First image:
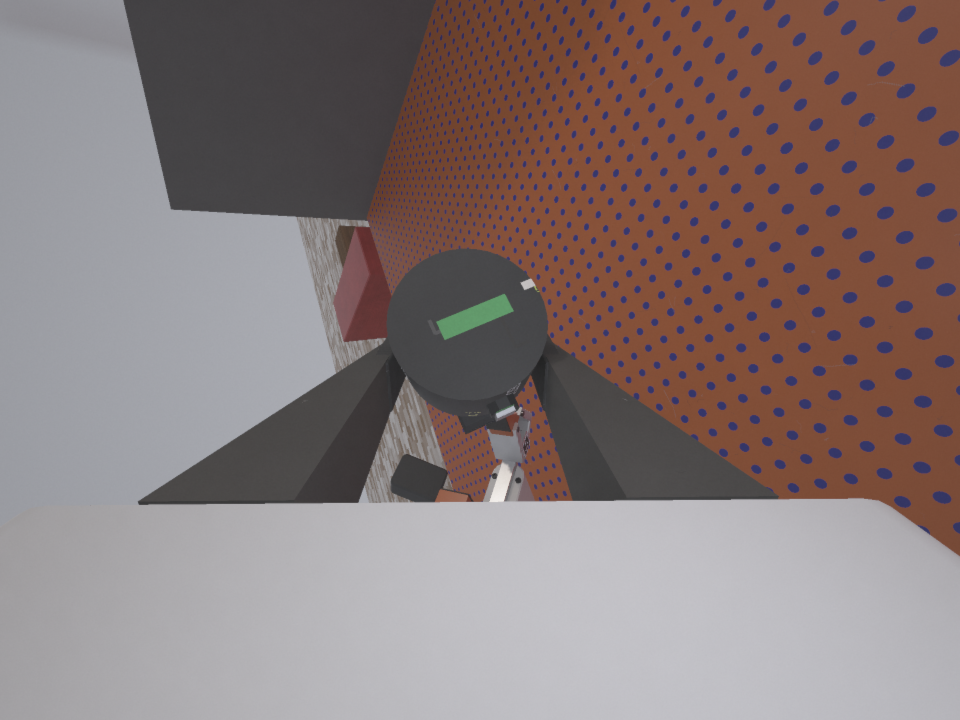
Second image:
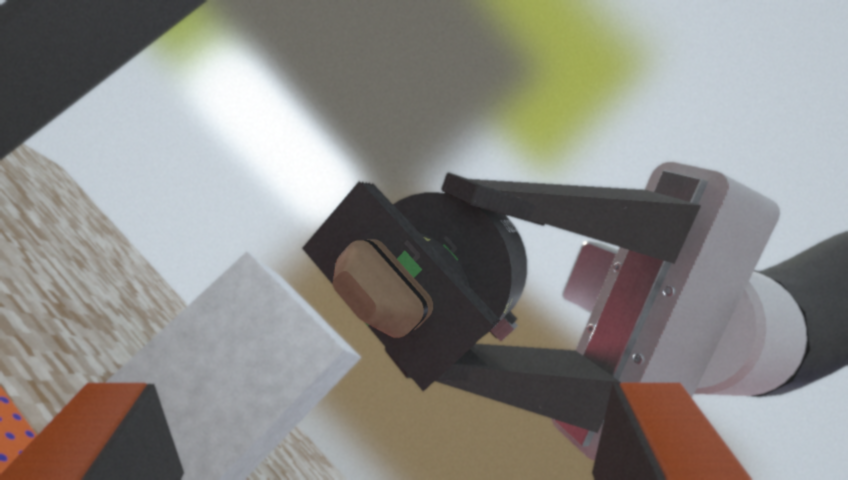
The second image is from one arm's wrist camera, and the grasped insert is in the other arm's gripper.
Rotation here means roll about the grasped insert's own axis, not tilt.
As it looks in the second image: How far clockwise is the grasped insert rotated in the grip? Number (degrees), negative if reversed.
24
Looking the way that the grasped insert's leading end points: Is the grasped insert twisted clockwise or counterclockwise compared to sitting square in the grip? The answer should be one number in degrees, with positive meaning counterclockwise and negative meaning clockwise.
24
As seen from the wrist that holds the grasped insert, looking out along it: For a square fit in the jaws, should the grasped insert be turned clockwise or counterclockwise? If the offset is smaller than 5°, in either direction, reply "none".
Clockwise
